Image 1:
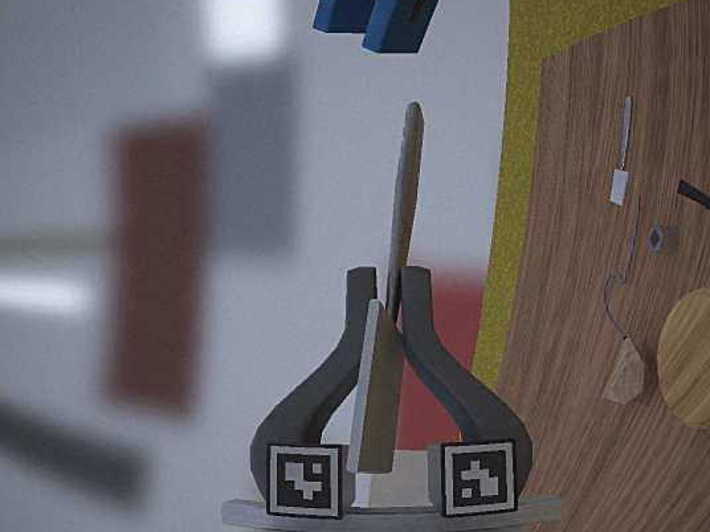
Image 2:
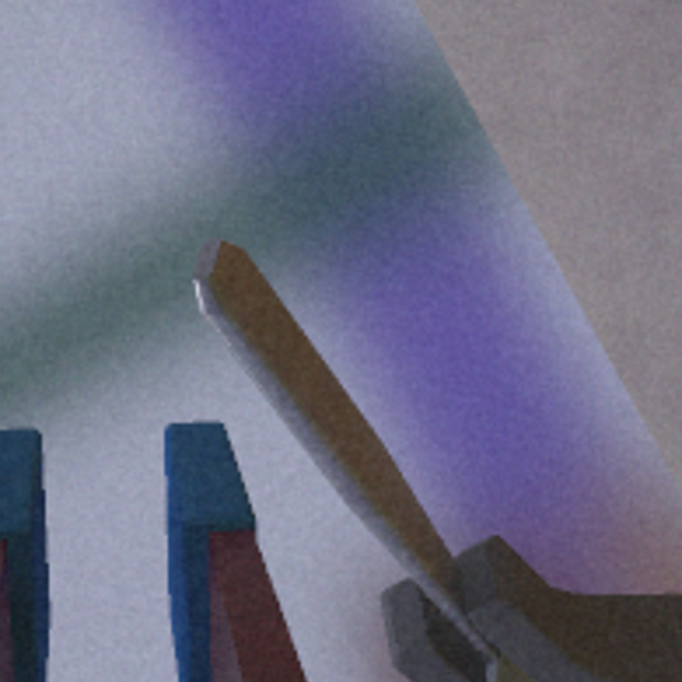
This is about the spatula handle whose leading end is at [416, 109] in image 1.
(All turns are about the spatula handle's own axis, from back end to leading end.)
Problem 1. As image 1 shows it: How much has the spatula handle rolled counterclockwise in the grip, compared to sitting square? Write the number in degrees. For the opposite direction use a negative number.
13.9
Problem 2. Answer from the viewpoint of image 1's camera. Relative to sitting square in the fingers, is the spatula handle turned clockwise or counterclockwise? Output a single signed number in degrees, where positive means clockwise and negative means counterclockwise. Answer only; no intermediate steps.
-13.9
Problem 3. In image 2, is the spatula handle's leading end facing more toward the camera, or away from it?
Toward
